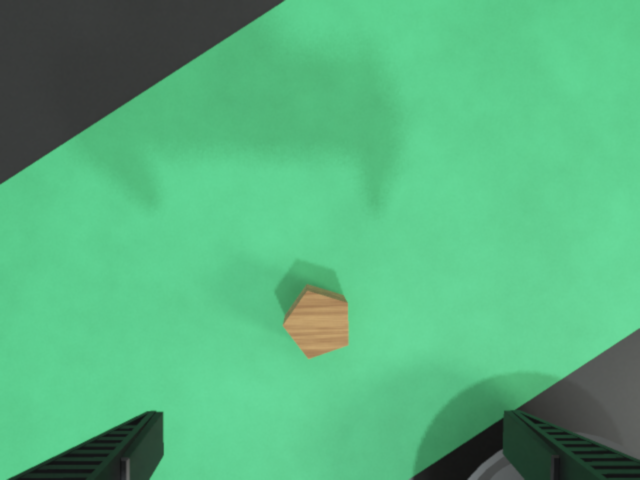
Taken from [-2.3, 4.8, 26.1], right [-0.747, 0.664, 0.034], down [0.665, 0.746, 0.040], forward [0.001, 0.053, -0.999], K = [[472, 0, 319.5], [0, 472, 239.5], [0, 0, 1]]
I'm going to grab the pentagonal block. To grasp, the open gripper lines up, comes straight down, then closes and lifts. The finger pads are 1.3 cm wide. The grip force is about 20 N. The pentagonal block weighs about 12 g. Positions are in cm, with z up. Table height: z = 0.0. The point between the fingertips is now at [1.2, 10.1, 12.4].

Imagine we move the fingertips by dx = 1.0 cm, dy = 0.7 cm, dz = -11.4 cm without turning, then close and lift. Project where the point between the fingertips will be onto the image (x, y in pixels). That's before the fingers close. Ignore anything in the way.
[316, 359]

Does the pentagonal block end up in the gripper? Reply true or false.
false
